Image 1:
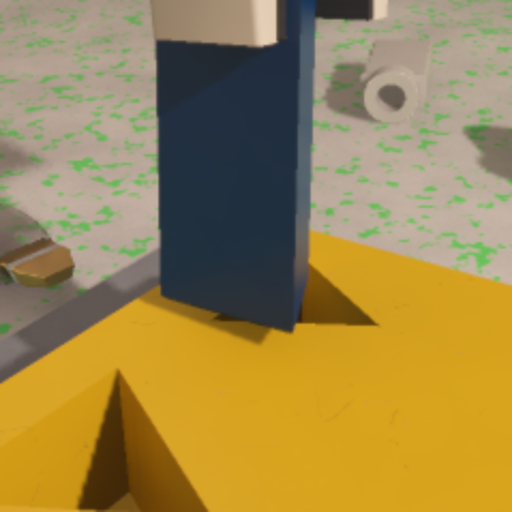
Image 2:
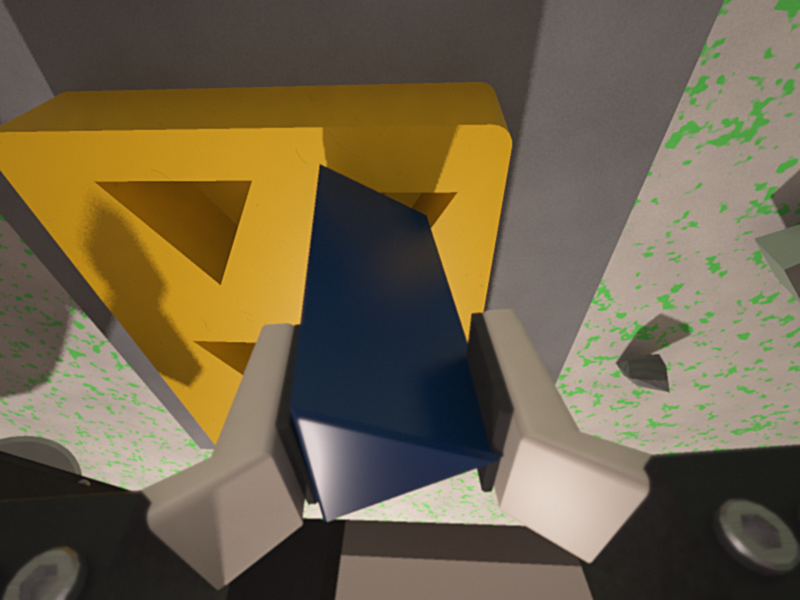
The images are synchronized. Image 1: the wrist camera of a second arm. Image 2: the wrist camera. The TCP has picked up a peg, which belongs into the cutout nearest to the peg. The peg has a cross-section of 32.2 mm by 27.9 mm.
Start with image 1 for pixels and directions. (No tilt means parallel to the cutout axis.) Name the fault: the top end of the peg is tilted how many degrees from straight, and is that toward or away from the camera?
10 degrees away from the camera

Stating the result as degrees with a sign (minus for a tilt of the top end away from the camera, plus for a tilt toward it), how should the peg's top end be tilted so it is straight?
+10°

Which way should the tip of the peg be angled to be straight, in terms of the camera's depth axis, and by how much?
Away from the camera, 10°

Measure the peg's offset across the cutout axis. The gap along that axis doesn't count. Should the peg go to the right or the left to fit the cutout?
It should go to the right.

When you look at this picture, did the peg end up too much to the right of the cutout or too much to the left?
left

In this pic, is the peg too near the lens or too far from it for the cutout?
Too near

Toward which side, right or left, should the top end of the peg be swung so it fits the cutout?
left

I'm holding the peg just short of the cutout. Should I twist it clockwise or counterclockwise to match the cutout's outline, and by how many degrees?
Counterclockwise, 32 degrees.
